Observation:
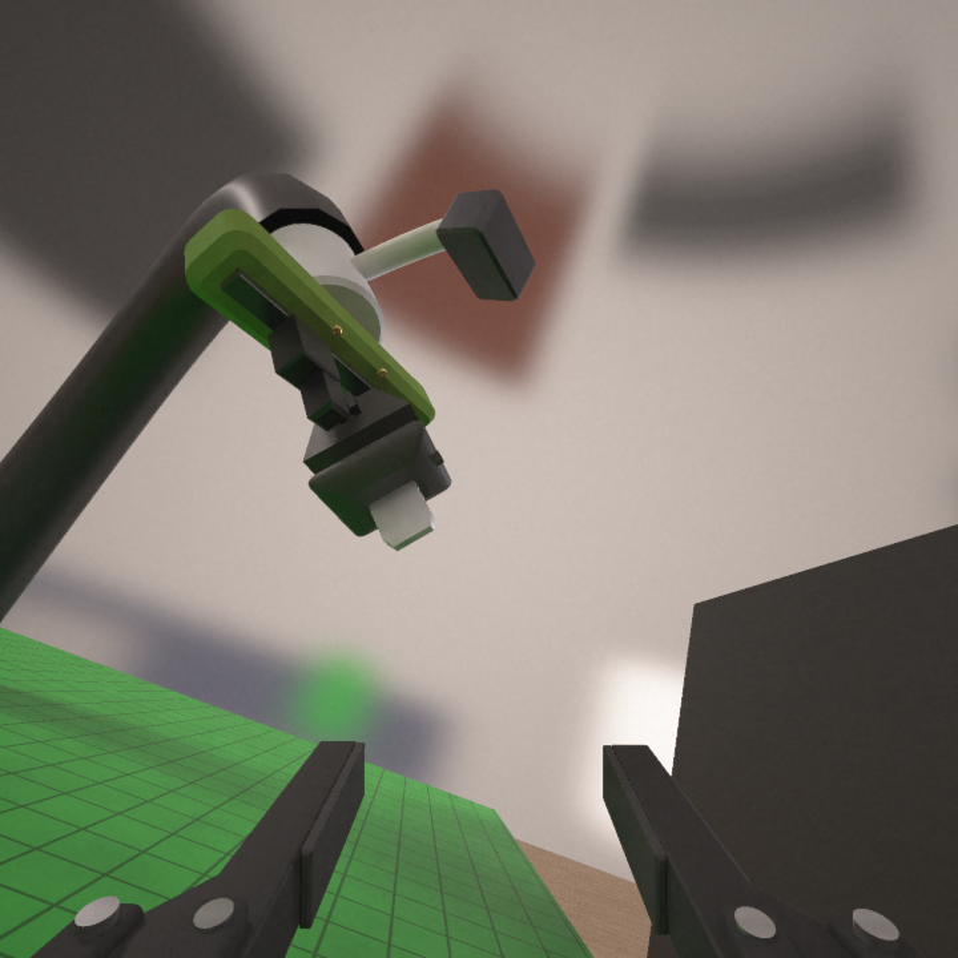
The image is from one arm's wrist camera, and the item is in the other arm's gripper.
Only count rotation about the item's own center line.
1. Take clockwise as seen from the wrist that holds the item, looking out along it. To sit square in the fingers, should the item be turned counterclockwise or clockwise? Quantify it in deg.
Clockwise, 15.8 degrees
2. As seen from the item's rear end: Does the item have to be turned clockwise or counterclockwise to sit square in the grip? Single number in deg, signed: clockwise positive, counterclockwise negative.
15.8
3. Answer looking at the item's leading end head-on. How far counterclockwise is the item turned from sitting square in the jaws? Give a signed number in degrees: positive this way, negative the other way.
-15.8
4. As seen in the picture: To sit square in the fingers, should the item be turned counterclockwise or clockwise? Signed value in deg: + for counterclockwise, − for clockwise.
15.8
